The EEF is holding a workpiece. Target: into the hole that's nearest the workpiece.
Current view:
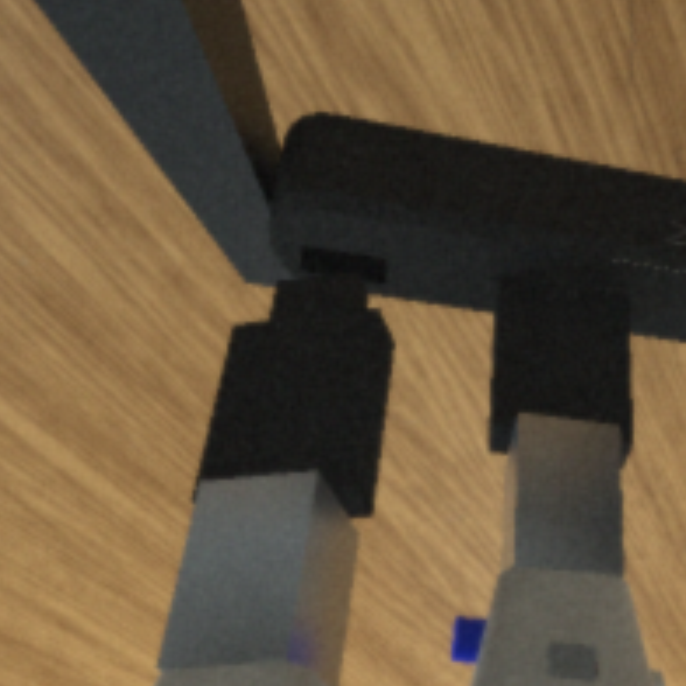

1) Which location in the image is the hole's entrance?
[342, 264]

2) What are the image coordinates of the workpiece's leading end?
[323, 287]

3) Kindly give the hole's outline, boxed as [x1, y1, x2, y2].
[298, 244, 386, 284]

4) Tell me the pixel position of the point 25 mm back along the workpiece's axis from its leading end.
[293, 451]

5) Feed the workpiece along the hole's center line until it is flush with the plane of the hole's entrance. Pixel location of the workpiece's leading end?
[332, 229]

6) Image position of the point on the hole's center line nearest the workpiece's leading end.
[334, 321]

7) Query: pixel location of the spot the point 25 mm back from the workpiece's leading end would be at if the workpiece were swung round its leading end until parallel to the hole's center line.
[298, 455]

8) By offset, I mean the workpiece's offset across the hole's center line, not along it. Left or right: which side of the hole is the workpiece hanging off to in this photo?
left

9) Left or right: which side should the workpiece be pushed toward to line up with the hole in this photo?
right

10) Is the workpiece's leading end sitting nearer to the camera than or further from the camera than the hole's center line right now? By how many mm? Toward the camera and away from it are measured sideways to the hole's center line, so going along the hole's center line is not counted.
5.5 mm nearer

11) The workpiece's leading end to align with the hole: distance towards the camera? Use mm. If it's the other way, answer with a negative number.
-5.5

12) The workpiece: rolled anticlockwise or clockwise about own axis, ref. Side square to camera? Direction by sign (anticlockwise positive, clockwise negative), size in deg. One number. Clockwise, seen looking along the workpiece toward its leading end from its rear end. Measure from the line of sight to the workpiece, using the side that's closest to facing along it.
30

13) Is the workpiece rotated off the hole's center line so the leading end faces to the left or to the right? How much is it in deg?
1° right

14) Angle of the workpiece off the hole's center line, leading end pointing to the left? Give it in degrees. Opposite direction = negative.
-1

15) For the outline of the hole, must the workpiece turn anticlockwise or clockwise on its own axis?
clockwise

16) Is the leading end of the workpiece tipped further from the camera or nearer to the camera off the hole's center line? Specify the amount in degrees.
1° further

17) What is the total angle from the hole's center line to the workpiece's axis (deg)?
2

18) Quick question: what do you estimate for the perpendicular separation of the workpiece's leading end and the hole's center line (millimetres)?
5.8
